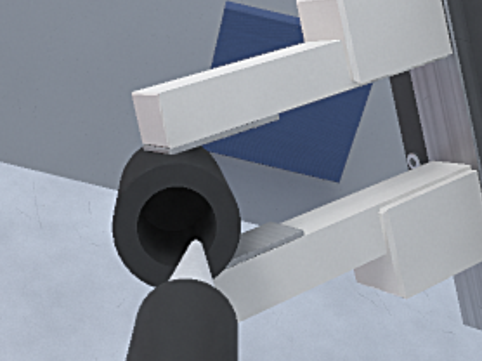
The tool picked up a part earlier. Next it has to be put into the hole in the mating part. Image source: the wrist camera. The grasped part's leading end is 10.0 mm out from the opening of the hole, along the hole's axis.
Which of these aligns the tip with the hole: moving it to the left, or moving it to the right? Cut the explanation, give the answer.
left
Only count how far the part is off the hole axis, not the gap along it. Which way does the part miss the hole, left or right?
right
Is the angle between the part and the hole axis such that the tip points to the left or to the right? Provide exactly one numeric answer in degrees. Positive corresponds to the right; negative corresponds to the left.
6
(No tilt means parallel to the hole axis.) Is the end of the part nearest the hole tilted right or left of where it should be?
right
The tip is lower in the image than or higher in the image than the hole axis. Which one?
lower
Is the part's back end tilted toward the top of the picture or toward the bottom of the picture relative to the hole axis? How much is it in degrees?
down, 8°
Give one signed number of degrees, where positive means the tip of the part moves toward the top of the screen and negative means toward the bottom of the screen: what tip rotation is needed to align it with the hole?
-8
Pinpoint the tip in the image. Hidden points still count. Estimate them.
(196, 246)
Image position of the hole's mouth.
(176, 226)
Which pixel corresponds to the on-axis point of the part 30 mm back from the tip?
(186, 326)
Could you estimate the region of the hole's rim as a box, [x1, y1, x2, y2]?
[136, 186, 216, 266]
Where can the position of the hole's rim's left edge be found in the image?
(136, 226)
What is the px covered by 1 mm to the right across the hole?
5.2
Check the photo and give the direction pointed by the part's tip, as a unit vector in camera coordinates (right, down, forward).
[0.06, -0.11, 0.99]
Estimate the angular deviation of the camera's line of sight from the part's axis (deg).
22°
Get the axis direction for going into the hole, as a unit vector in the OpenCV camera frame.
[-0.04, 0.03, 1.00]
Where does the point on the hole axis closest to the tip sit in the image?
(178, 239)
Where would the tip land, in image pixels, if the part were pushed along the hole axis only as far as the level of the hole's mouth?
(193, 233)
